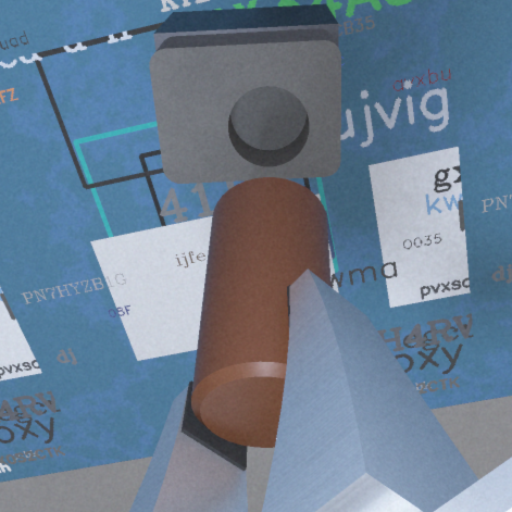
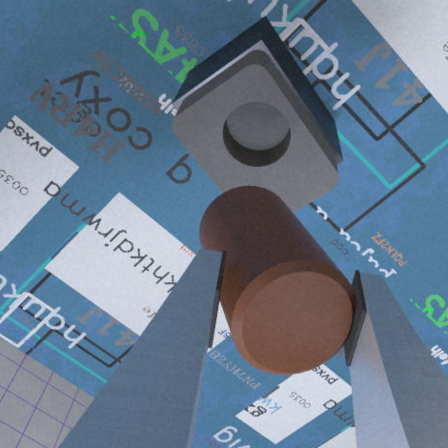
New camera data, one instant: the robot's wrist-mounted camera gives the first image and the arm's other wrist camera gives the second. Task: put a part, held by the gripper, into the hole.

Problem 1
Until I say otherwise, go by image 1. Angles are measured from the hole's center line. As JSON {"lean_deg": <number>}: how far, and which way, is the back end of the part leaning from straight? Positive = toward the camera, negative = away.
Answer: {"lean_deg": -17}
